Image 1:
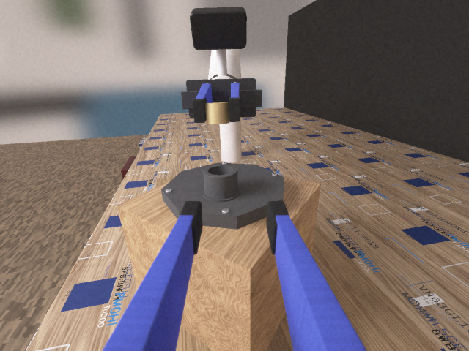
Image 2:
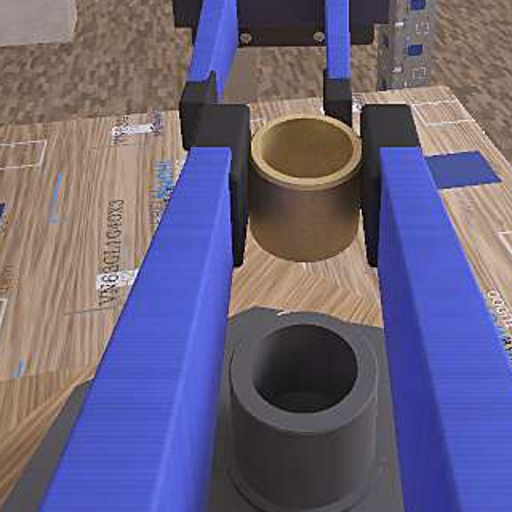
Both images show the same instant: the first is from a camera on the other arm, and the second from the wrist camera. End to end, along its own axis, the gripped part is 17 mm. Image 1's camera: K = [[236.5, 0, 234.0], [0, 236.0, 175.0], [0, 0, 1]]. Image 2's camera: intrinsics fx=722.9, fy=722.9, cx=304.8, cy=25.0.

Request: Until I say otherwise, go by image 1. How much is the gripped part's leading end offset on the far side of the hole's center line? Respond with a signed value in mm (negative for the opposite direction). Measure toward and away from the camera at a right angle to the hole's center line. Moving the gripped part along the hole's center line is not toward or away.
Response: +5

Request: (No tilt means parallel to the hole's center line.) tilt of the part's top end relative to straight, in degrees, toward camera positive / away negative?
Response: -7°

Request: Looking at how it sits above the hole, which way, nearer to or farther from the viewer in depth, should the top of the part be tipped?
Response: Toward the viewer

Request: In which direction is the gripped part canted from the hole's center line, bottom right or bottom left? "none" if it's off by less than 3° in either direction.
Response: none
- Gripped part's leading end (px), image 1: (218, 123)
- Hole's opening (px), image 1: (220, 170)
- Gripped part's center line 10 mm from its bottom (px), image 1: (217, 111)
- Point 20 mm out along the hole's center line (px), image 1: (219, 149)
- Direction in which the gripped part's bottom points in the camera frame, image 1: [0.05, 0.96, 0.27]
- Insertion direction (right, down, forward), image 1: [0.03, 0.92, 0.39]
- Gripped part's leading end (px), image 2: (303, 219)
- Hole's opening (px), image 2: (303, 365)
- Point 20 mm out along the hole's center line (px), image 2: (303, 291)
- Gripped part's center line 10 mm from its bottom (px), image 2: (305, 177)
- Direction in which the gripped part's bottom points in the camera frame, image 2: [-0.03, 0.87, 0.50]
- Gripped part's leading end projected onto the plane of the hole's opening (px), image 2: (304, 385)
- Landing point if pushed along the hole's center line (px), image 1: (220, 168)
